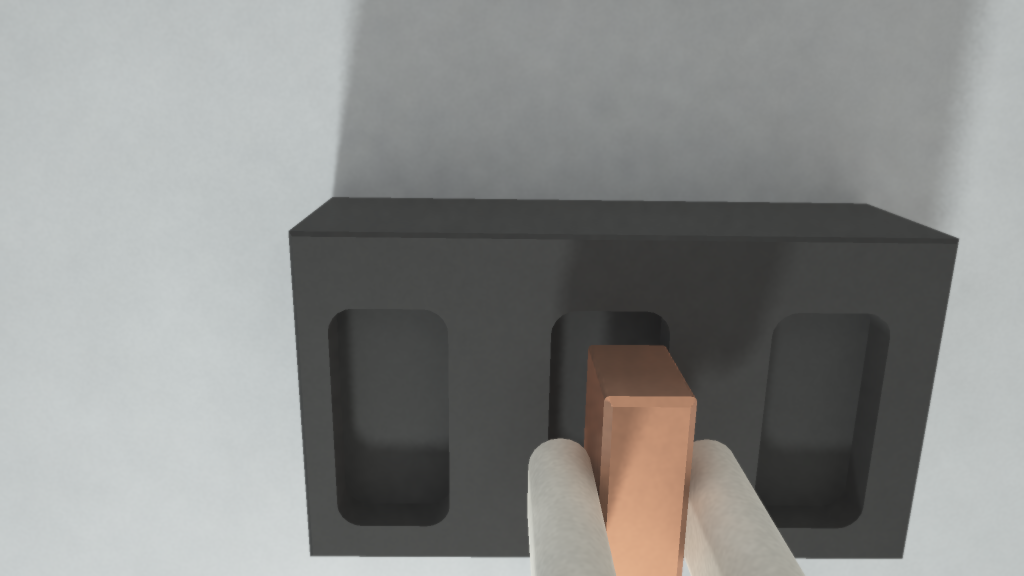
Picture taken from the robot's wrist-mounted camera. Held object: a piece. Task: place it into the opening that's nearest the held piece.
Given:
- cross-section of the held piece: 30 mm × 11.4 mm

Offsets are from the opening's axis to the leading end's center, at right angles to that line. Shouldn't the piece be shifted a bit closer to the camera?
Yes
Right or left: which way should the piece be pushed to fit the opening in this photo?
It should be pushed to the left.
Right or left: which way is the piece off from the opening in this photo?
It's off to the right.
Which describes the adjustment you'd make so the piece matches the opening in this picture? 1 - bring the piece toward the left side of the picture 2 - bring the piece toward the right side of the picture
1
